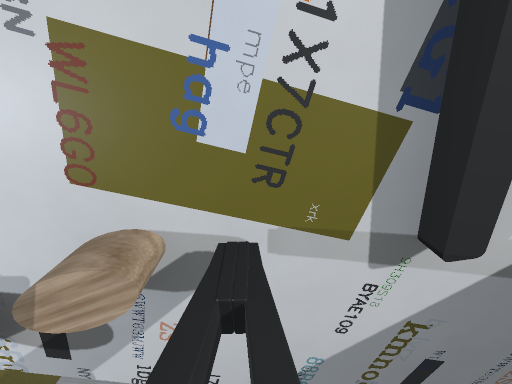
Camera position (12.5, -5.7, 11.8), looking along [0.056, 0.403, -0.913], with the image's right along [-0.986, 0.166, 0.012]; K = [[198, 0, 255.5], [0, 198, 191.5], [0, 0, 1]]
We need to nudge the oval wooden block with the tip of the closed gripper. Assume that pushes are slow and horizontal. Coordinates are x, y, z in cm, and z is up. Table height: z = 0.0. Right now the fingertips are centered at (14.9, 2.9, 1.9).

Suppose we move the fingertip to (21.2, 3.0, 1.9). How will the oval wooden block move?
It slides along with almost no turn.
